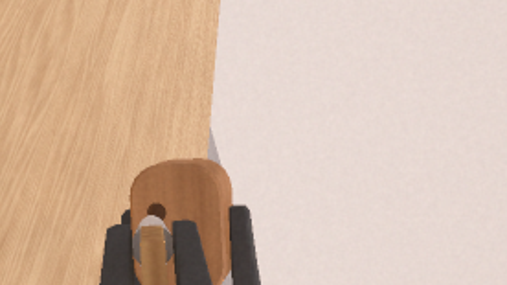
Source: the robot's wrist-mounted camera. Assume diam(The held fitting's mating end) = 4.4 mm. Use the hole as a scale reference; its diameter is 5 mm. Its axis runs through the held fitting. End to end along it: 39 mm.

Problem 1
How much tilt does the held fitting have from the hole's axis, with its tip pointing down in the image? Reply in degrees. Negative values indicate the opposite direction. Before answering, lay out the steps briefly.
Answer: Tip at [151, 224]
30 mm back along its center line: [153, 254]
If it were straight, that would be at [111, 252]
The difference has a component of 1.7 px down in the image
At about 5.42 px/mm, that's 1.7 / 5.42 = 0.3 mm
Its back end leans asin(0.3 / 30) = 1° that way, so its tip points up in the image
So: -1
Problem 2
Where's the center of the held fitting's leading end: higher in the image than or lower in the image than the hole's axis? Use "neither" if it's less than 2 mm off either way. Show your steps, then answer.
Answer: Tip at [151, 224], hole at [156, 212]
Gap along the axis ≈ 26.4 mm
Pushed straight in, it lands at [177, 207]
Its miss has a component of 5.6 px up in the image
Scale that way ≈ 3.92 px/mm
Offset = 5.6 / 3.92 = 1.4 mm
So: neither
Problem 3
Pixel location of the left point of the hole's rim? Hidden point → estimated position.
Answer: [147, 212]
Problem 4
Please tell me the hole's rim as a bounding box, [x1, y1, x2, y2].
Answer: [147, 202, 166, 222]
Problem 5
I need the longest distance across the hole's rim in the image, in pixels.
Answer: 19 px
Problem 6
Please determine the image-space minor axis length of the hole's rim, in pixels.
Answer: 19 px
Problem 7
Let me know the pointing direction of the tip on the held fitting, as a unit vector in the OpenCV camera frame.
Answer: [-0.05, -0.06, 1.00]
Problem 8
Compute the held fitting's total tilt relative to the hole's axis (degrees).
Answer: 15 degrees
